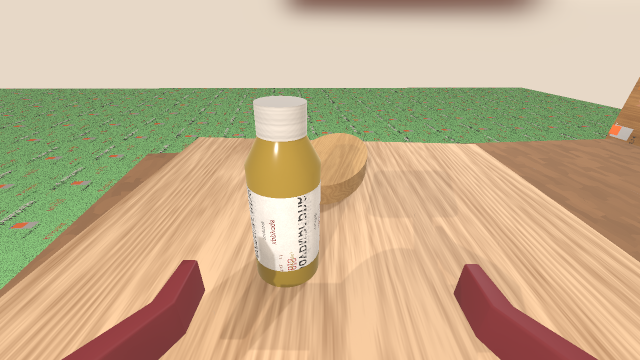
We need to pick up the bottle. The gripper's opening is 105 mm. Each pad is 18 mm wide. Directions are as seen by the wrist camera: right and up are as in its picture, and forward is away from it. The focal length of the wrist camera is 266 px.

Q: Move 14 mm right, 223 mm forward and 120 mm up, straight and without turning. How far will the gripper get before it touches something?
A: About 69 mm
